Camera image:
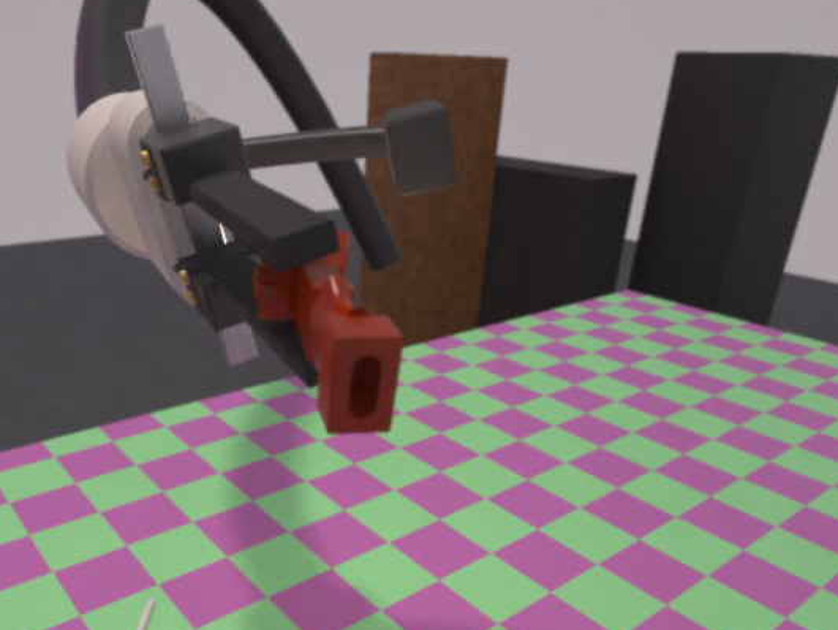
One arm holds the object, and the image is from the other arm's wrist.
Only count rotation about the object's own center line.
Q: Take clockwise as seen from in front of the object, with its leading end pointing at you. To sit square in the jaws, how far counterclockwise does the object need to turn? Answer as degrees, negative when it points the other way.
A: 16.7
